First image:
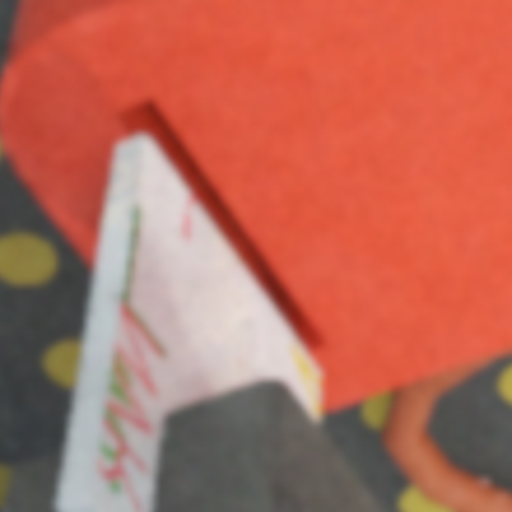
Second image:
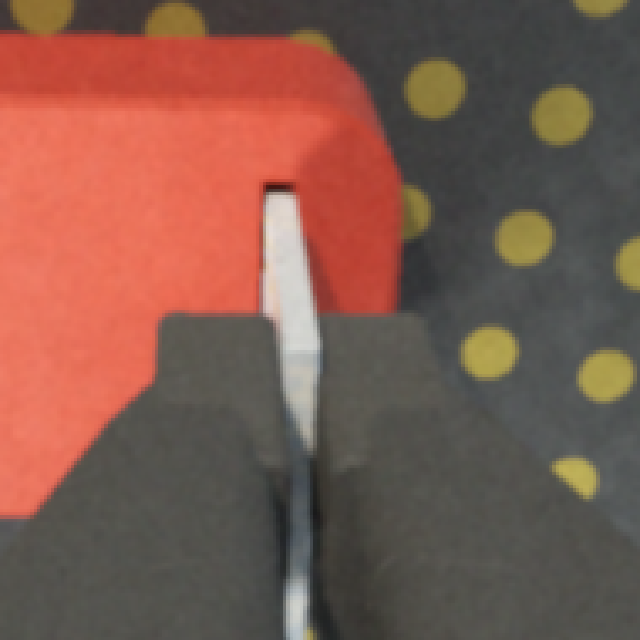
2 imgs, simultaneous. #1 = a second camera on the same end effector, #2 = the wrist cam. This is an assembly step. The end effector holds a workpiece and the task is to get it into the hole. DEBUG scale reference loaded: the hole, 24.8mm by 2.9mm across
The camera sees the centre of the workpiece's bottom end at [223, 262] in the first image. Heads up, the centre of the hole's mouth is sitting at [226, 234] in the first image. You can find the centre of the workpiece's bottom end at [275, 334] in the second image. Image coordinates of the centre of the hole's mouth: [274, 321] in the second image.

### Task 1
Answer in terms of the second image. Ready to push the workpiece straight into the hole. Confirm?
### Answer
Yes. It's lined up and straight, so slide it straight in.
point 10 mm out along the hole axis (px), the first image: [215, 334]
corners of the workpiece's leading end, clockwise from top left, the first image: [117, 143], [145, 132], [320, 372], [294, 381]
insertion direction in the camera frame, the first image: [0.00, -0.65, 0.76]
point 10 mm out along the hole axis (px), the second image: [279, 368]
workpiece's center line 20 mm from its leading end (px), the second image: [286, 437]
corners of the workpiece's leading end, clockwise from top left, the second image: [267, 195], [293, 195], [283, 463], [259, 463]
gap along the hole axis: 3 mm
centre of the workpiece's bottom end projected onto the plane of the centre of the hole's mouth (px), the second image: [274, 321]
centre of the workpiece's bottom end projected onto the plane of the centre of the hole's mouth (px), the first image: [226, 234]
